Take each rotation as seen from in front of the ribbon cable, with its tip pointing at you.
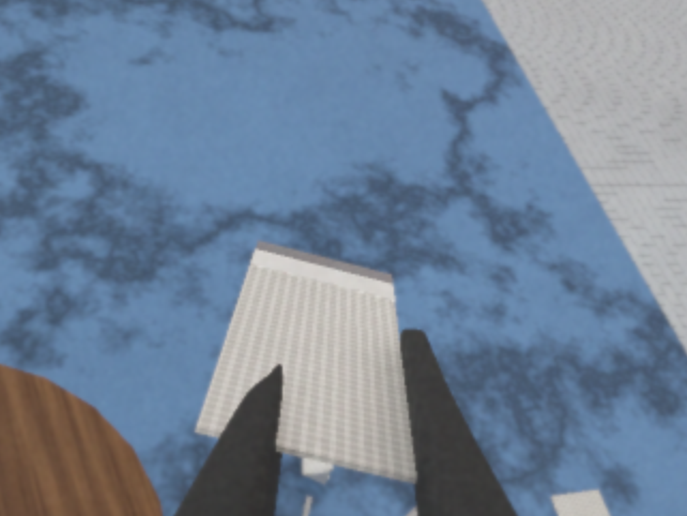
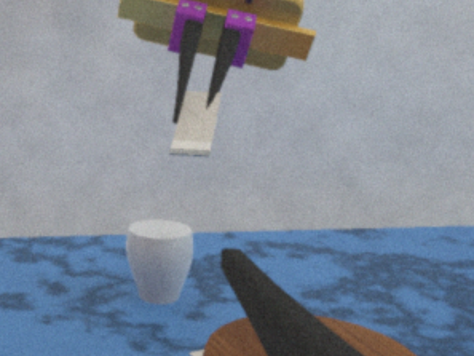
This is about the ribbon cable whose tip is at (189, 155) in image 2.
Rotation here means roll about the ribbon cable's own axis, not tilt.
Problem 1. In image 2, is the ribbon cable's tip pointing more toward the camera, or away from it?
toward
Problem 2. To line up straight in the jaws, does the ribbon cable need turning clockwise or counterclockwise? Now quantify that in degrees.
clockwise, 15°
